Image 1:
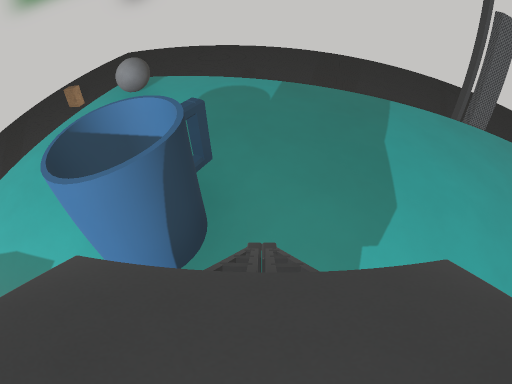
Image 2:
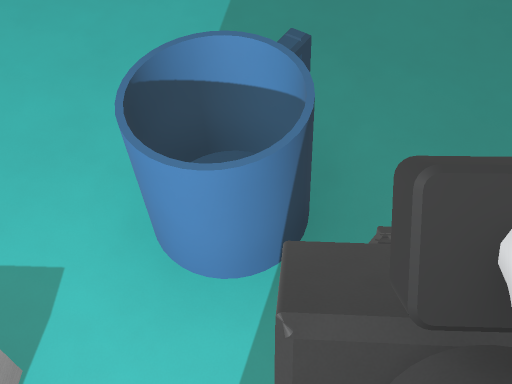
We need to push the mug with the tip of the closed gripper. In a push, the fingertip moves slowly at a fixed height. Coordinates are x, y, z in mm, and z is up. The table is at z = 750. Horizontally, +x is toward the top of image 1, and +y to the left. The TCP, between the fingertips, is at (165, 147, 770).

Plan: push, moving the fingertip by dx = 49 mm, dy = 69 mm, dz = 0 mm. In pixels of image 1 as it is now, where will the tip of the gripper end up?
(162, 195)

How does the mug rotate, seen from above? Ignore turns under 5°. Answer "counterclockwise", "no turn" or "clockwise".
counterclockwise
